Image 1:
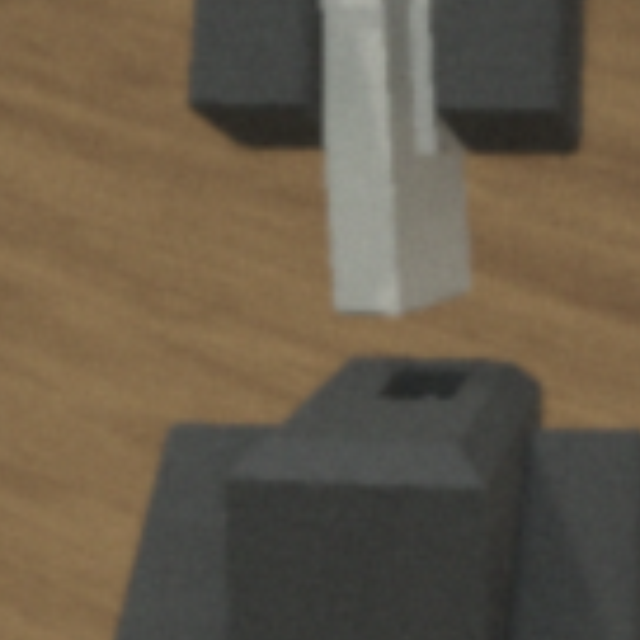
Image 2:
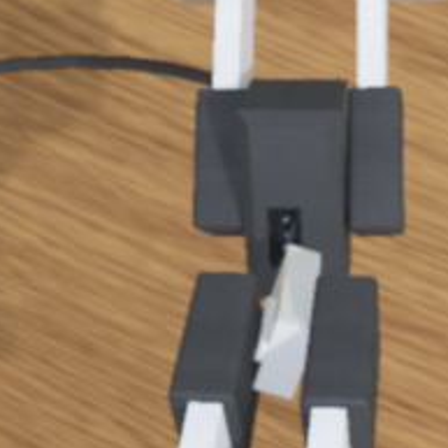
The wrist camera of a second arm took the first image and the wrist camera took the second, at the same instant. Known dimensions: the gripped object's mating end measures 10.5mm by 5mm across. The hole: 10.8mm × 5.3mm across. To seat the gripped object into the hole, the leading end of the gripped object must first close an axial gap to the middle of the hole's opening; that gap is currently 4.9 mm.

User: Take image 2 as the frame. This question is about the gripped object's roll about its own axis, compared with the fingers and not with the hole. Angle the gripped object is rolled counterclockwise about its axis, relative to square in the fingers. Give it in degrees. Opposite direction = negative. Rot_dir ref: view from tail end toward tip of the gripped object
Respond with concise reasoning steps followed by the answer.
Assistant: Across its tip, its midline runs from (279, 271) to (310, 281)
Square in the fingers, that would run from (278, 276) to (311, 276)
So it's rolled about 20° clockwise
Answer: -20
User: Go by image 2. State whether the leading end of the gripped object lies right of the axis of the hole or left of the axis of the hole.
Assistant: right
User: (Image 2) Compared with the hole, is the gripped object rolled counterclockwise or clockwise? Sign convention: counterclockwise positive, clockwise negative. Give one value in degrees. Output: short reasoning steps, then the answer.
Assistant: Across its tip, its midline runs from (279, 271) to (310, 281)
Matched to the hole, that would run from (278, 276) to (311, 276)
So it's rolled about 20° clockwise
Answer: -20
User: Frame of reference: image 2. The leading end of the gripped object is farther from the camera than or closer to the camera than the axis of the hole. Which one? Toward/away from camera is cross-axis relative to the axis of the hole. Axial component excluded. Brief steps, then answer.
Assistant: Image 2: tip at (295, 276), hole at (285, 238)
Image 1: tip at (404, 304), hole at (424, 384)
Let g be the gap along the axis, d the offset away from image 2's camera, and s the offset to the right in image 2
s ≈ 3.0 mm
In image 2 it looks 5.2 mm out along the axis: 0.49 g + 0.87 d - 0.02 s = 5.2
In image 1 it looks 5.6 mm out along the axis: 0.98 g + 0.17 d + 0.08 s = 5.6
Solving: g = 4.9 mm, d = 3.3 mm
Answer: farther
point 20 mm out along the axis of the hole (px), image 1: (425, 92)
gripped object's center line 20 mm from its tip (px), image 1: (389, 18)
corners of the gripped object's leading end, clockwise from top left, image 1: (335, 314), (409, 292), (470, 293), (399, 316)
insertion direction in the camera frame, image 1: [-0.02, 1.00, 0.05]
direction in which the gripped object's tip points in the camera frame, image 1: [0.04, 1.00, 0.04]
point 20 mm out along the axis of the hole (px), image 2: (266, 305)
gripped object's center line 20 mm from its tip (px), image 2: (286, 348)
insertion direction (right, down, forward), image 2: [0.01, -0.34, 0.94]
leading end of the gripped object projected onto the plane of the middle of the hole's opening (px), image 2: (298, 260)
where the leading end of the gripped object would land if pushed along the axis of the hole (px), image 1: (404, 372)
